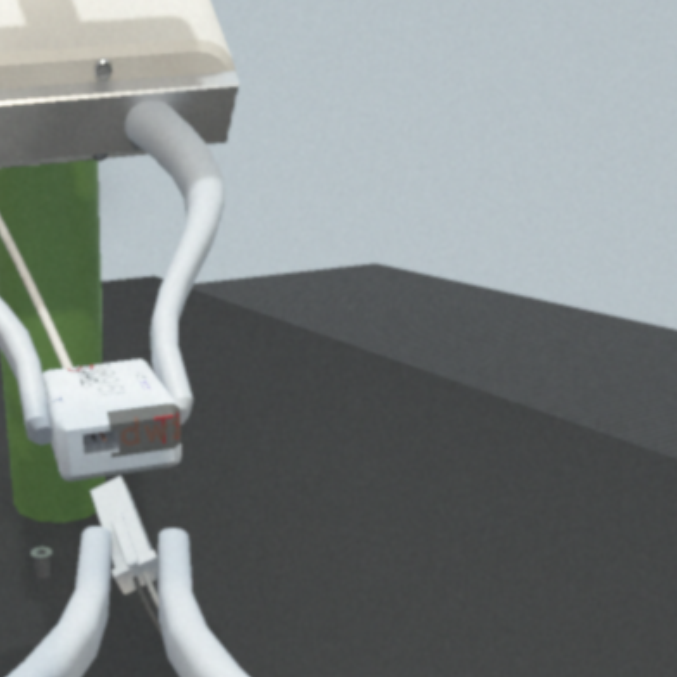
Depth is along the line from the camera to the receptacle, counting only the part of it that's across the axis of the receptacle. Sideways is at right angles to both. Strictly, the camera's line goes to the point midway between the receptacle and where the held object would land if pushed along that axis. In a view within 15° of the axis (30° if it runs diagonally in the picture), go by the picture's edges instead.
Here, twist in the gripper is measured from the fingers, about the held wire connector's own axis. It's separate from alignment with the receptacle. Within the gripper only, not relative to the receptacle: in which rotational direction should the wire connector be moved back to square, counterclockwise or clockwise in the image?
Clockwise
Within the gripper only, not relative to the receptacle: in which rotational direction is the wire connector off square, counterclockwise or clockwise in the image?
Counterclockwise
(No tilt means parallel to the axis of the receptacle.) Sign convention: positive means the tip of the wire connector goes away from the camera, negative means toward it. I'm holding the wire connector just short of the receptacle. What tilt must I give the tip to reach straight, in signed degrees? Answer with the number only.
5.7
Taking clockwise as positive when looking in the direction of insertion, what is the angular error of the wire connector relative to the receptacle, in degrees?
-21.4°
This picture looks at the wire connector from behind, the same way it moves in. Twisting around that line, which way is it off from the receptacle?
Counterclockwise.
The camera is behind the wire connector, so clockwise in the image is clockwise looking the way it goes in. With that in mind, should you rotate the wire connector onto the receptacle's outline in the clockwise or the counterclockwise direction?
Rotate it in the clockwise direction.
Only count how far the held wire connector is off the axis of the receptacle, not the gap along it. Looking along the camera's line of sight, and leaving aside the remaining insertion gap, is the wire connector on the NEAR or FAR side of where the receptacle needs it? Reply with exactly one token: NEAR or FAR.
FAR
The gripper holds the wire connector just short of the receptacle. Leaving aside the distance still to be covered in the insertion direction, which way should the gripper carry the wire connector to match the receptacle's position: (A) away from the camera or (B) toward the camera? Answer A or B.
B
